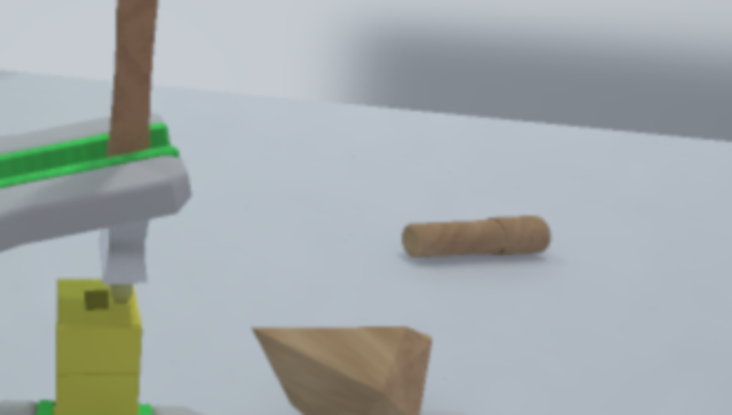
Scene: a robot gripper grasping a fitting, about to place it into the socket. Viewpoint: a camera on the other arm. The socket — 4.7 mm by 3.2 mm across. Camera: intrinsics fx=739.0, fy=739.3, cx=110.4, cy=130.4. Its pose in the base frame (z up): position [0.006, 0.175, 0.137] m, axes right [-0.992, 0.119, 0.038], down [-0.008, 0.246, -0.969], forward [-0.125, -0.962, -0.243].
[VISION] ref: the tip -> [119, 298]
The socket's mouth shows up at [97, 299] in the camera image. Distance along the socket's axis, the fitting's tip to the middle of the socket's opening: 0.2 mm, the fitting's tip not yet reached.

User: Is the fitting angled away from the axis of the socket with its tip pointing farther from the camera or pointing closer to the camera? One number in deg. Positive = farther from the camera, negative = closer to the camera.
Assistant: 4
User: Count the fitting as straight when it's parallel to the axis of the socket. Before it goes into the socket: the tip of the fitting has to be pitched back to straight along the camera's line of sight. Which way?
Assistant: Toward the lens
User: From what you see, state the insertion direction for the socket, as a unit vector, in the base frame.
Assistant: [-0.01, -0.07, -1.00]
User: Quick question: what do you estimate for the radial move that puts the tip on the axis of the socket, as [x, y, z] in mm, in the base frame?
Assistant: [2.8, -0.2, 0.0]
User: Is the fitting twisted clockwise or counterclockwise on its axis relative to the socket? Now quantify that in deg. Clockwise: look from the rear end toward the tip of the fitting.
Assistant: Unclear from this view: probably between 5° clockwise and 25° counterclockwise. I'd look again from closer, or from another side.
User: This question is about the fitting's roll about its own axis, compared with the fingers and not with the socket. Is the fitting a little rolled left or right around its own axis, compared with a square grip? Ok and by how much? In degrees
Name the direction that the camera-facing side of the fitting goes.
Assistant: Unclear from this view: probably between 21° left and 9° right. A closer look or another angle would help.
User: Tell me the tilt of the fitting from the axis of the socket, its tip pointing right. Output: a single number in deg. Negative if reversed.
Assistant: -1
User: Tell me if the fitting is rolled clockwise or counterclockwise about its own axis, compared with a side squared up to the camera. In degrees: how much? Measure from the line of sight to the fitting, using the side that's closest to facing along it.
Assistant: Unclear from this view: somewhere between 16° clockwise and 14° counterclockwise. I'd look again from closer, or from another side.
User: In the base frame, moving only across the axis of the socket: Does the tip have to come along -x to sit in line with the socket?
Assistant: no
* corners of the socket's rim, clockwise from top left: [83, 290], [108, 290], [111, 309], [85, 310]
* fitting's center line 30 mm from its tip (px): [133, 67]
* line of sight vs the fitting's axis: 56°
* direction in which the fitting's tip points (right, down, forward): [-0.04, 0.93, 0.37]
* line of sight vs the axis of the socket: 59°
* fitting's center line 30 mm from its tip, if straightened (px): [130, 62]
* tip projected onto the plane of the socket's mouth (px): [119, 300]
